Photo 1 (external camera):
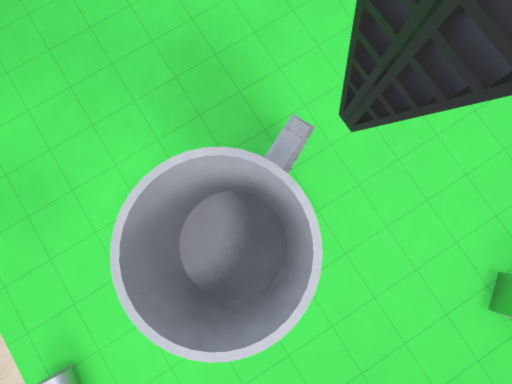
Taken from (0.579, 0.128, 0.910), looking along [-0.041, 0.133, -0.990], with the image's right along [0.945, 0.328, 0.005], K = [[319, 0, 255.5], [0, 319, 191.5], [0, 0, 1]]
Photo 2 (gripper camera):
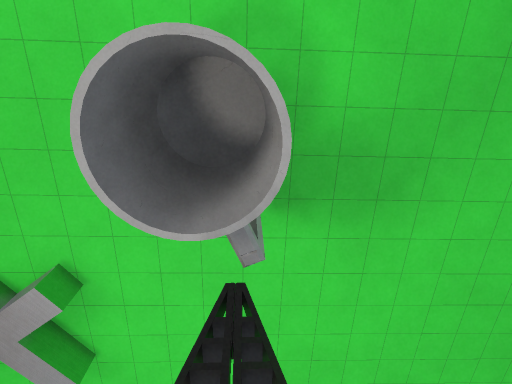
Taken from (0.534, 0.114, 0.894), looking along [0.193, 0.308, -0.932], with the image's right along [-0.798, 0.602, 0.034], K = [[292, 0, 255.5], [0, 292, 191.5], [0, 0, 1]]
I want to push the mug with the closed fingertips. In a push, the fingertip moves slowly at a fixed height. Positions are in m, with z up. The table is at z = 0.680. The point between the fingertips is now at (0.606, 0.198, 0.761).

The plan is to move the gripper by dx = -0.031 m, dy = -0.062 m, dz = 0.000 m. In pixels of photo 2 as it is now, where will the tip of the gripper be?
(204, 174)

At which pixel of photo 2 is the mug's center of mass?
(208, 133)

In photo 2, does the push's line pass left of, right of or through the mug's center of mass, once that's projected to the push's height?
Through it

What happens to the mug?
It slides along with almost no turn.

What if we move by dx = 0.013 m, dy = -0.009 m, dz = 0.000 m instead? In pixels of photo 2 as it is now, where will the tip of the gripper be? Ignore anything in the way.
(207, 291)

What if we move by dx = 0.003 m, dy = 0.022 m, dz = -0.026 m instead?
(252, 286)

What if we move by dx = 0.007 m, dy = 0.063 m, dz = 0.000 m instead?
(289, 358)

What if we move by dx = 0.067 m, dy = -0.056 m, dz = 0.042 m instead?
(19, 356)

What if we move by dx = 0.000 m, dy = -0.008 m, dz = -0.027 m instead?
(228, 253)

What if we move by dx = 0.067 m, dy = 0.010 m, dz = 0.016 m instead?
(152, 381)

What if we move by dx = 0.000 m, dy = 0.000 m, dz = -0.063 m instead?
(238, 234)
